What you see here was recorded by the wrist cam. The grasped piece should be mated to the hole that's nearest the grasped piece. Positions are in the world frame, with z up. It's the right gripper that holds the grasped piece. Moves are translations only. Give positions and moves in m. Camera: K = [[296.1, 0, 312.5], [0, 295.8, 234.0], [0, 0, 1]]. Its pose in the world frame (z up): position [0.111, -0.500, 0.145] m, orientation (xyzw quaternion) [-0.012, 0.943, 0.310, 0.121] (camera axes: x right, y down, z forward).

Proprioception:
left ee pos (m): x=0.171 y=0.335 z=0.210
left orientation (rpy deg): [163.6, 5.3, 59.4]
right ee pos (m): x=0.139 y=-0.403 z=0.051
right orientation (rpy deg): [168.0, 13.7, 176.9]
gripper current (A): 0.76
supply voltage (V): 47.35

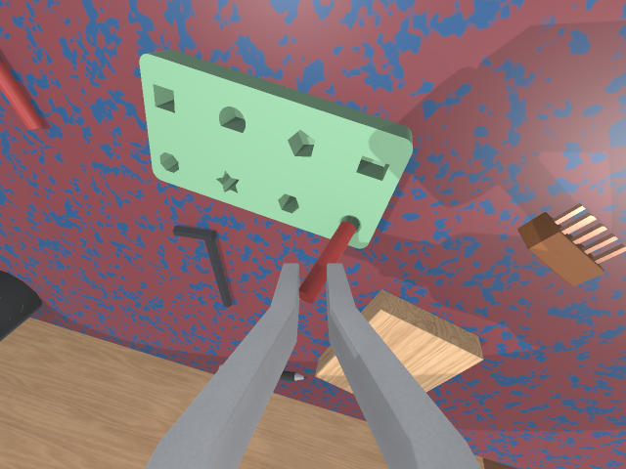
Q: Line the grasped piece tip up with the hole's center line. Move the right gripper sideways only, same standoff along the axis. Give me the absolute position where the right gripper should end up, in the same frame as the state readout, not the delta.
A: x=0.138 y=-0.403 z=0.051

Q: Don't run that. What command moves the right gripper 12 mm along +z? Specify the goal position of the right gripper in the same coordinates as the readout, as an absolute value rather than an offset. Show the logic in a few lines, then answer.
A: Now at x=0.139 y=-0.403 z=0.051
Move by x=0.000 y=0.000 z=0.012
x: 0.139 + 0.000 = 0.139
y: -0.403 + 0.000 = -0.403
z: 0.051 + 0.012 = 0.063
=> x=0.139 y=-0.403 z=0.063
